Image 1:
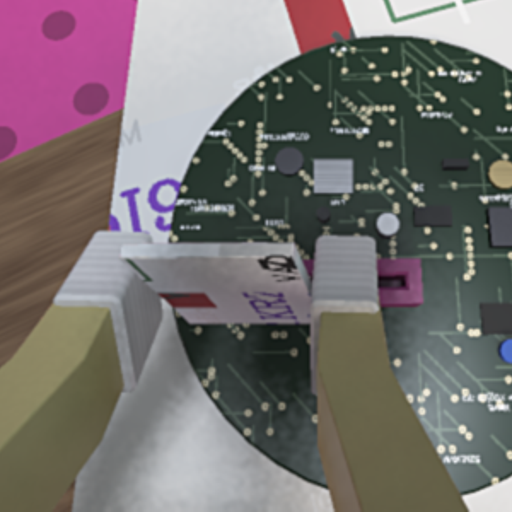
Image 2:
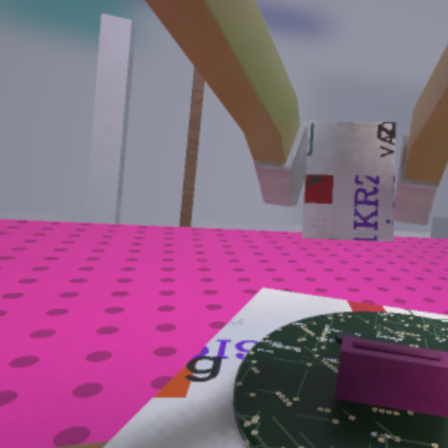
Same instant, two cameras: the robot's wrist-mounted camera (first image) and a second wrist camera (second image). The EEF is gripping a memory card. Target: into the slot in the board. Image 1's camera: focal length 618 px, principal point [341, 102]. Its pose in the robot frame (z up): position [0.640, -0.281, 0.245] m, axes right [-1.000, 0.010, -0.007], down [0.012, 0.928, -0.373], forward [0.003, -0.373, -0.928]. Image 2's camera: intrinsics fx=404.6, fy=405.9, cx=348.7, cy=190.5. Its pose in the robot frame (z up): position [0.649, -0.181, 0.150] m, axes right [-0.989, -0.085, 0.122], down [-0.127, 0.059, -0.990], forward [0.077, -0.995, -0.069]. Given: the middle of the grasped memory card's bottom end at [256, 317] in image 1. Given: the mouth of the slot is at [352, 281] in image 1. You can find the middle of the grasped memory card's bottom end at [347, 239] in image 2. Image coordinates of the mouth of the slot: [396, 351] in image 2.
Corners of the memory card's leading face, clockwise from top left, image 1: [192, 311], [324, 311], [323, 324], [190, 323]
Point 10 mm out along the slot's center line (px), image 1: [353, 276]
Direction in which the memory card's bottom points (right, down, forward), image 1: [0.11, 0.57, 0.82]
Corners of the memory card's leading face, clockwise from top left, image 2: [301, 238], [393, 241], [393, 241], [303, 238]
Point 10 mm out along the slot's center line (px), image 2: [401, 317]
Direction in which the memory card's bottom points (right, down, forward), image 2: [-0.04, 0.99, -0.16]
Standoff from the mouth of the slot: 31.9 mm
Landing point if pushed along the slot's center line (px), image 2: [332, 356]
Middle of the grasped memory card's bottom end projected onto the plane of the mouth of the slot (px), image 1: [275, 324]
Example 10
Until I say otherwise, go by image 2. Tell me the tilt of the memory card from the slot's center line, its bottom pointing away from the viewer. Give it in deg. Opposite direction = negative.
-13
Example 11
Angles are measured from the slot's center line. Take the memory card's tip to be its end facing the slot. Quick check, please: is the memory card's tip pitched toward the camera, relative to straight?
Yes
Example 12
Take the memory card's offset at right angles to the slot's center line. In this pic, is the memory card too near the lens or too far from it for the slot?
Too near
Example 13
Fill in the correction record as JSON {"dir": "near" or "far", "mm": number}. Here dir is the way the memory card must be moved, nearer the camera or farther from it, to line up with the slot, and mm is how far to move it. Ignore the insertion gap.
{"dir": "far", "mm": 9.5}
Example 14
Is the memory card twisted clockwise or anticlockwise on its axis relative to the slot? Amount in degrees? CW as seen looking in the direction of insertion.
Clockwise, 2°
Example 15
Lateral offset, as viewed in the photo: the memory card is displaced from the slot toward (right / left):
Left
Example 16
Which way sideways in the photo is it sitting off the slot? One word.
left
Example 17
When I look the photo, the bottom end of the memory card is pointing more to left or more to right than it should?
right
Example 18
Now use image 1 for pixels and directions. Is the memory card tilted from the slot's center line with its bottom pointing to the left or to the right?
Right
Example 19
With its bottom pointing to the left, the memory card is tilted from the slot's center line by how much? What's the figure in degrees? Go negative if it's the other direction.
-6
